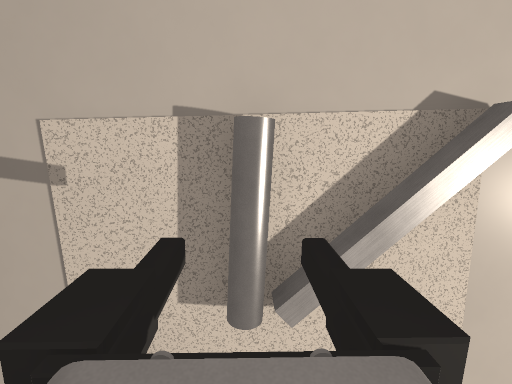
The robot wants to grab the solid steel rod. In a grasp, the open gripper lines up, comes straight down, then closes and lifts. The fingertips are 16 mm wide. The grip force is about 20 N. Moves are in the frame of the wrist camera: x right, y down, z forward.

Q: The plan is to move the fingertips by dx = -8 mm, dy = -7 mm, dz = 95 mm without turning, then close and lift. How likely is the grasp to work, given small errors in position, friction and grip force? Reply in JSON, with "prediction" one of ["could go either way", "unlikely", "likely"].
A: {"prediction": "likely"}

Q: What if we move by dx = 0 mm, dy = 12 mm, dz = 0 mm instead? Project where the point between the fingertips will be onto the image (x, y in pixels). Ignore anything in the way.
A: [243, 273]

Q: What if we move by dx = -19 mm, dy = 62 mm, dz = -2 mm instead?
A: [207, 367]

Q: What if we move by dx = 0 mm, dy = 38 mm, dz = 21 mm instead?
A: [245, 305]

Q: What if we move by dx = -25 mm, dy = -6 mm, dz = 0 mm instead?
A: [198, 240]
